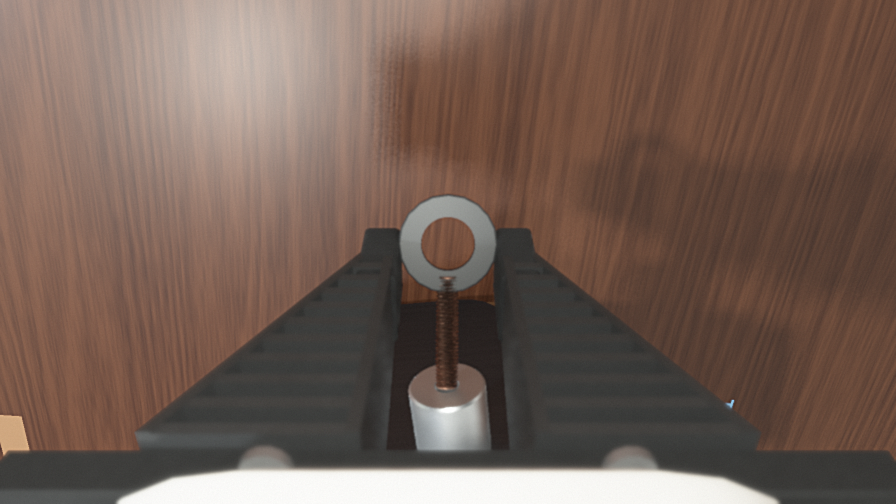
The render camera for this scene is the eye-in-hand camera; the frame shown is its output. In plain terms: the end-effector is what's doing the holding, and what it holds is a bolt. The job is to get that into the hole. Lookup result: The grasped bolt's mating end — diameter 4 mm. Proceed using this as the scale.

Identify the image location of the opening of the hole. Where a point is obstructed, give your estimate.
(446, 384)
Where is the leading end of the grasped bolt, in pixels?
(446, 386)
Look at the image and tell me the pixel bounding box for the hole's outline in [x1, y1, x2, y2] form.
[434, 377, 459, 392]
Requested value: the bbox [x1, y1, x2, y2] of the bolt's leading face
[435, 383, 458, 390]
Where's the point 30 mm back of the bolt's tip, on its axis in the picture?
(448, 214)
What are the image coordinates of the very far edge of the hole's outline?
(445, 377)
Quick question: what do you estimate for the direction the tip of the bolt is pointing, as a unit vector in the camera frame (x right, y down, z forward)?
[-0.01, 0.99, 0.10]
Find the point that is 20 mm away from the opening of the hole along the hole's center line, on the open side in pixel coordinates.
(434, 287)
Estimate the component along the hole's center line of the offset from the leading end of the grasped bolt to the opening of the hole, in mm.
1 mm
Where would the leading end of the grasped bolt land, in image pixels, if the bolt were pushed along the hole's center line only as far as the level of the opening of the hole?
(447, 390)
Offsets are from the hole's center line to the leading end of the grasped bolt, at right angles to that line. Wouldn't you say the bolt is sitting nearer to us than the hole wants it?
Yes
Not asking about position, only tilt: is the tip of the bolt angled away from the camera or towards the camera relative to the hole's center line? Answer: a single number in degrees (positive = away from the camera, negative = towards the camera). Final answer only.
-21
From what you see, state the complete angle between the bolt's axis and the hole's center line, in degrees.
22 degrees
